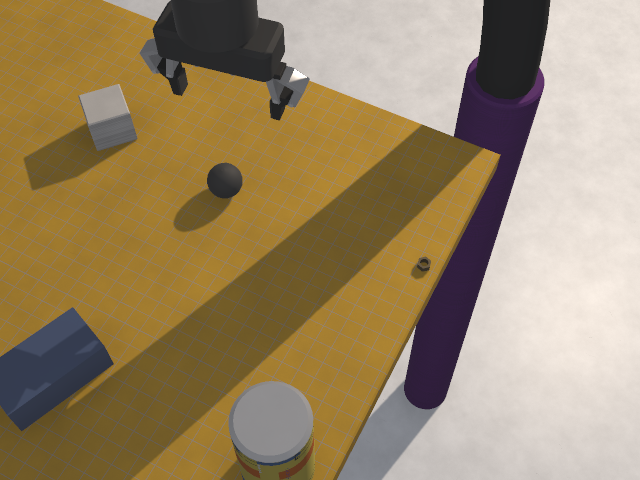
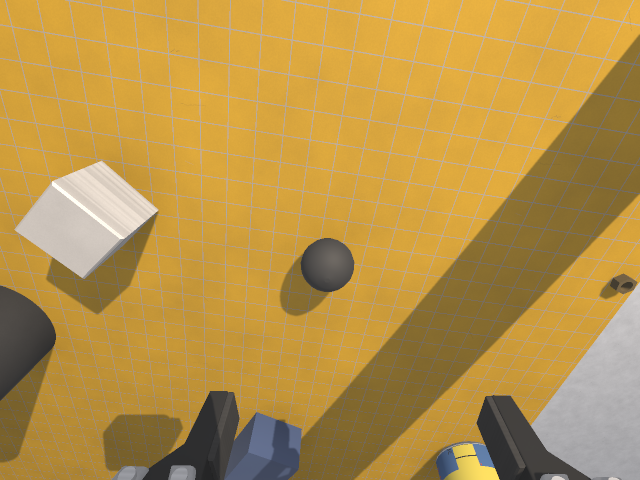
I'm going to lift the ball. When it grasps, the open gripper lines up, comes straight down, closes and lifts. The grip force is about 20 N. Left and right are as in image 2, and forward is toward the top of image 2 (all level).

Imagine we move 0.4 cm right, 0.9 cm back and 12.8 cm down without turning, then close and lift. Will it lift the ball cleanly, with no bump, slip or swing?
Yes.

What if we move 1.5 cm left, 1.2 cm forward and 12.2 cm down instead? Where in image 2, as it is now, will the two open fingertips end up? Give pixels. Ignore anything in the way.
(258, 231) and (389, 231)

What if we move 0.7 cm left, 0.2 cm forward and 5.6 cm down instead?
(250, 303) and (423, 304)

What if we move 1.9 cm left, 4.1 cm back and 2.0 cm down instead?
(220, 419) and (404, 422)

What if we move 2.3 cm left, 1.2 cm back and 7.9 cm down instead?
(235, 297) and (384, 298)

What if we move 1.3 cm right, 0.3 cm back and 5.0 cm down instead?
(286, 320) and (463, 322)
